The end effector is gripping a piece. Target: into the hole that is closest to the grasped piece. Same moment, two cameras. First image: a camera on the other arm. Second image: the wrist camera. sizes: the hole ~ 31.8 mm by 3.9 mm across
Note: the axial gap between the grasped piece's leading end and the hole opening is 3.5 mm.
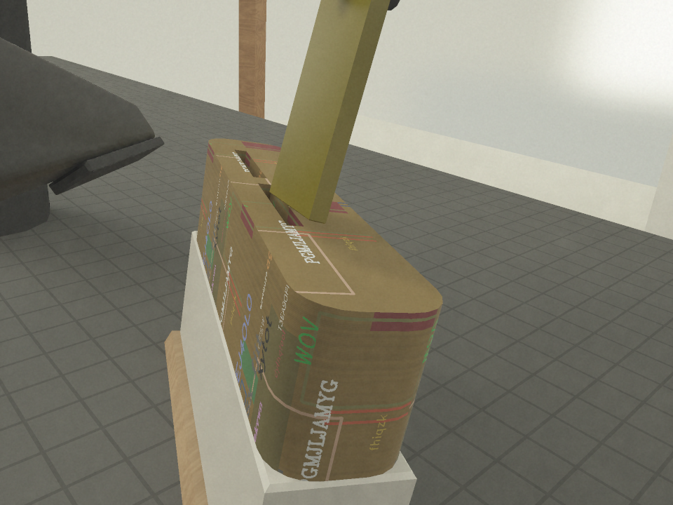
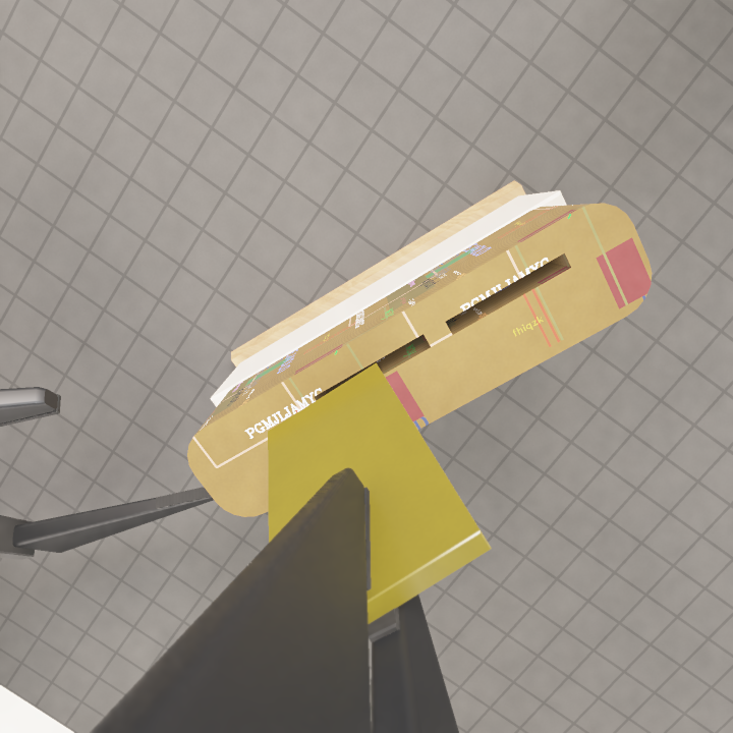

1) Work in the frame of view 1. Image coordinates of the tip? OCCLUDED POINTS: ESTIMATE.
(294, 206)
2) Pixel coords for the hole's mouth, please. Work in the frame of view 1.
(278, 202)
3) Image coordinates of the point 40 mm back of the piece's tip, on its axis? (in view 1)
(345, 21)
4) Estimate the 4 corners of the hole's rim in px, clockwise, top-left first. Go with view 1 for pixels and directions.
(257, 183), (272, 184), (304, 226), (286, 225)
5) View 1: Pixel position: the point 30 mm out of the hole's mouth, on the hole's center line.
(300, 75)
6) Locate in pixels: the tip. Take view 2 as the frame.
(325, 402)
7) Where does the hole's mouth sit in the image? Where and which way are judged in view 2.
(371, 372)
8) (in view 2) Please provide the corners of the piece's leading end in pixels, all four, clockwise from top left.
(267, 430), (375, 362), (383, 373), (276, 441)
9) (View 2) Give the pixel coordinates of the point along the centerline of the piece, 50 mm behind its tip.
(361, 531)
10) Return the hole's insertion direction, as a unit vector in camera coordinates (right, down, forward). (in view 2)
[-0.01, -0.29, 0.96]
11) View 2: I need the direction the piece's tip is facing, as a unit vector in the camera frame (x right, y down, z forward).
[-0.19, -0.33, 0.92]
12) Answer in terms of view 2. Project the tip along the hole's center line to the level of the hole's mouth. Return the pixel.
(326, 397)
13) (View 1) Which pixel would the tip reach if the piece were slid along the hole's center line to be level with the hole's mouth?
(291, 221)
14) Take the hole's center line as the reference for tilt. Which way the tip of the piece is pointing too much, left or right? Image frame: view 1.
It points too much to the left.
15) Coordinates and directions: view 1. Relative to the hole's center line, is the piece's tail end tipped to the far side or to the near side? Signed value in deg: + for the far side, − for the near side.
10
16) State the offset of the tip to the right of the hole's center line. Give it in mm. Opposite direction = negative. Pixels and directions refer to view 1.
4
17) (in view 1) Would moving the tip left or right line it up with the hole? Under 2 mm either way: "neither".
left
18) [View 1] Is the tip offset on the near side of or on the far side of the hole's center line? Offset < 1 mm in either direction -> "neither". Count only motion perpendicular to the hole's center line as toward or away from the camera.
near side
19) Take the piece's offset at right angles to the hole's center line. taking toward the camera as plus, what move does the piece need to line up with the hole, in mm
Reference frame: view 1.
-13 mm
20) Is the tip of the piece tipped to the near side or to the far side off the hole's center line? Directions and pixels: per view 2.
near side
